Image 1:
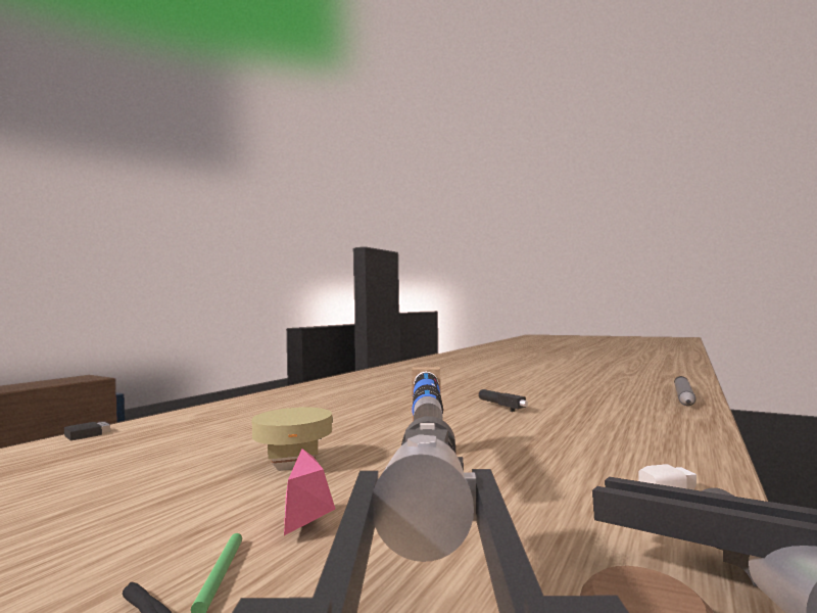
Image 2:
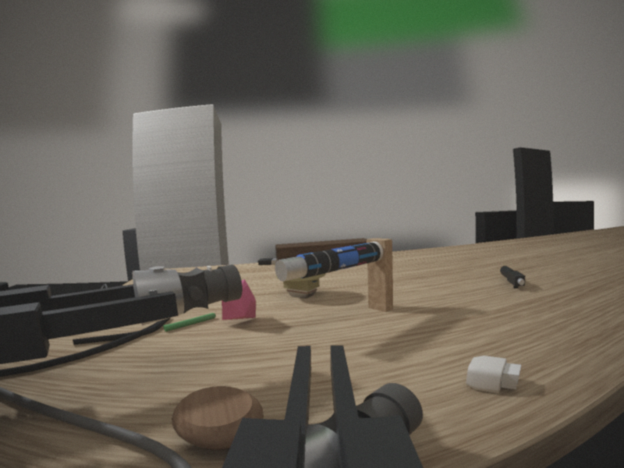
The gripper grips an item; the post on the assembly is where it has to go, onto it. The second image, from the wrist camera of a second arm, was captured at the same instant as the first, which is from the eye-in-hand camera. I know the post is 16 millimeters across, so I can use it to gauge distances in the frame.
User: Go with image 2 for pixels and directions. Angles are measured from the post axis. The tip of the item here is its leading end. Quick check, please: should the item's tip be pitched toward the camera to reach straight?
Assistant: No

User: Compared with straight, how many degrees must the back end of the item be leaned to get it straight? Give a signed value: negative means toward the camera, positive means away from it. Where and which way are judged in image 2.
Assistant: -3°
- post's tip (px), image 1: (428, 417)
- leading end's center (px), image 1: (429, 442)
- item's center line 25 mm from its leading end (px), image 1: (427, 461)
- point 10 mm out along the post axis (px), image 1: (428, 422)
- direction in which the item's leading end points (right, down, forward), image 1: [0.07, -0.02, 1.00]
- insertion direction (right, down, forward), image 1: [0.02, -0.01, 1.00]
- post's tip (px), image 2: (280, 270)
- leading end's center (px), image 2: (235, 281)
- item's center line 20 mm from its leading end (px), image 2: (207, 286)
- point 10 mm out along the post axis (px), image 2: (269, 272)
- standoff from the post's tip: 37.3 mm
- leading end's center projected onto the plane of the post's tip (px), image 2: (280, 273)
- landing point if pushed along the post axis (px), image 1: (428, 421)

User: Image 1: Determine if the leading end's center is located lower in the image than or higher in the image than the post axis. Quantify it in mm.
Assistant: 1.8 mm lower

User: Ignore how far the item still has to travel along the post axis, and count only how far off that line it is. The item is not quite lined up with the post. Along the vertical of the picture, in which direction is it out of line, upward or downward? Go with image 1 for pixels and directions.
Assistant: Downward
